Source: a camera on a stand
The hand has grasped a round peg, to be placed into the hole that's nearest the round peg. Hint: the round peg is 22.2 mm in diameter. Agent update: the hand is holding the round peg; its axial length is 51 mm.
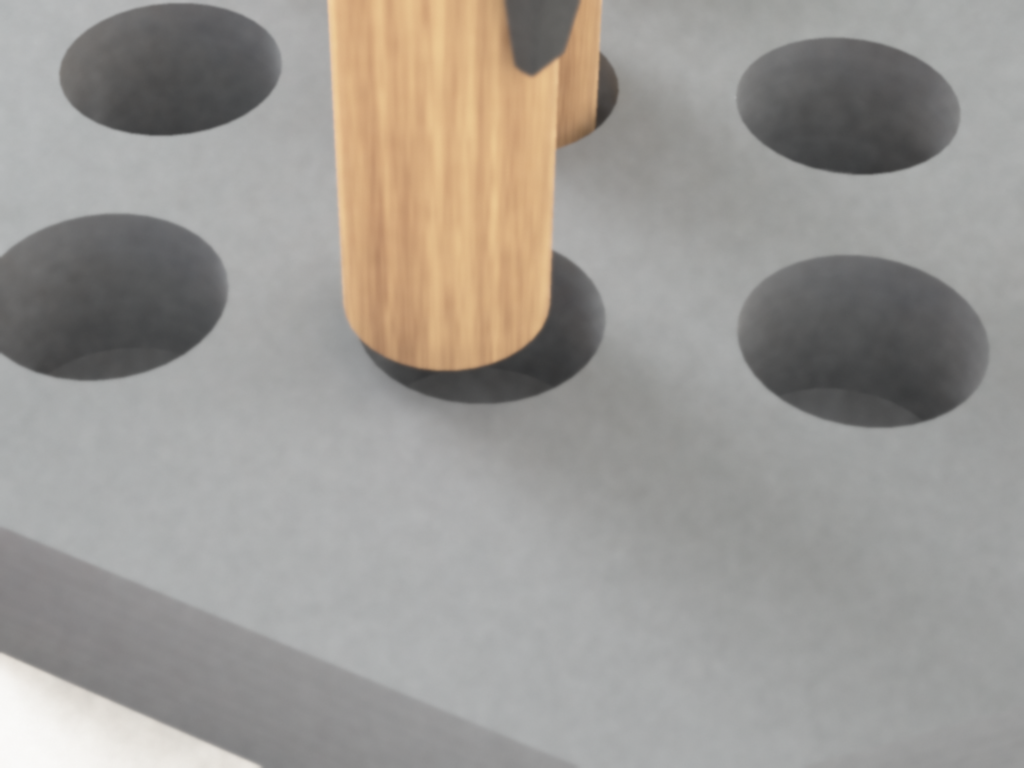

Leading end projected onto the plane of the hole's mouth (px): (447,331)
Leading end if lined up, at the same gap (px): (481,282)
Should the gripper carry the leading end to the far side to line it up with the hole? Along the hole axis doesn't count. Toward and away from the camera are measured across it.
Yes
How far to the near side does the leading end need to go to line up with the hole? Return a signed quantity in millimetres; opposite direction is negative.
-3
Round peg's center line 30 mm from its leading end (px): (445,73)
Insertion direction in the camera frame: [-0.02, 0.71, 0.70]
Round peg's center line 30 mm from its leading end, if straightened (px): (445,73)
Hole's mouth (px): (480,315)
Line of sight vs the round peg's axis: 47°
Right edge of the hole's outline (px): (605,315)
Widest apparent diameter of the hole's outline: 249 px
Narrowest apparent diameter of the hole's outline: 169 px
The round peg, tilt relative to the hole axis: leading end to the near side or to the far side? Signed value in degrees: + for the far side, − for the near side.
0
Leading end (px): (446,298)
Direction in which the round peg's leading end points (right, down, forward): [-0.02, 0.71, 0.70]
